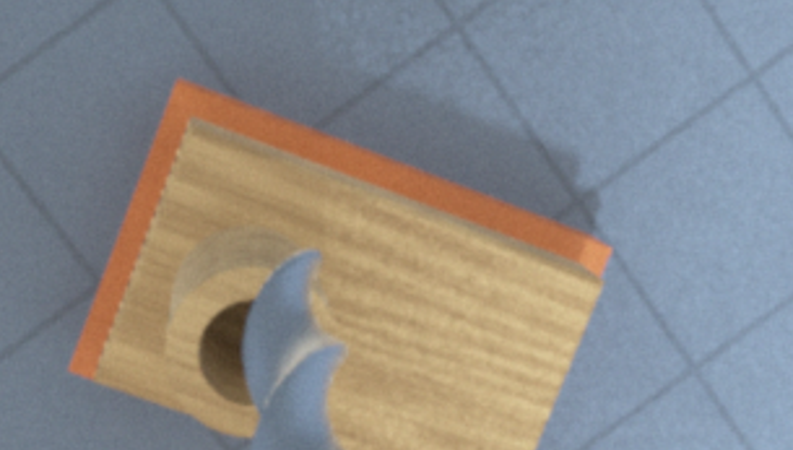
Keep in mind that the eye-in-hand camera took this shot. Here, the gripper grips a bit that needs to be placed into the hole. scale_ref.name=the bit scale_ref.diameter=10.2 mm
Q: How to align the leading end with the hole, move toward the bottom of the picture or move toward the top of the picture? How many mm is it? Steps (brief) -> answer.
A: Leading end at x=288, y=284, hole at x=252, y=353
Gap along the axis ≈ 2.3 mm
Pushed straight in, it lands at x=287, y=280
Its miss has a component of 71.9 px toward the top of the picture
Scale that way ≈ 8.91 px/mm
Offset = 71.9 / 8.91 = 8.1 mm
Answer: 8.1 mm down
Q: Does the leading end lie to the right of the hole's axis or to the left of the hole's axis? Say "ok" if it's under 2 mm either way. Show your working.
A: Leading end at x=288, y=284, hole at x=252, y=353
Gap along the axis ≈ 2.3 mm
Pushed straight in, it lands at x=287, y=280
Its miss has a component of 34.9 px to the right
Scale that way ≈ 9.12 px/mm
Offset = 34.9 / 9.12 = 3.8 mm
Answer: Right
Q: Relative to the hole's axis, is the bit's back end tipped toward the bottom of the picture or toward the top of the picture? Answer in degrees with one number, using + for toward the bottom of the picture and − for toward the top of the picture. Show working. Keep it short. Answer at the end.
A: Leading end at x=288, y=284
30 mm back along its center line: x=302, y=406
If it were straight, that would be at x=304, y=351
The difference has a component of 56.0 px toward the bottom of the picture
At about 10.97 px/mm, that's 56.0 / 10.97 = 5.1 mm
Its back end leans asin(5.1 / 30) = 10° that way, so its leading end points toward the top of the picture
Answer: 10
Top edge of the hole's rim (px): x=252, y=299
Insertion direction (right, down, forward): [-0.10, -0.15, 0.98]
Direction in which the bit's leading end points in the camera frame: [-0.09, -0.32, 0.94]
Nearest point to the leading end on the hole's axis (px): x=253, y=358
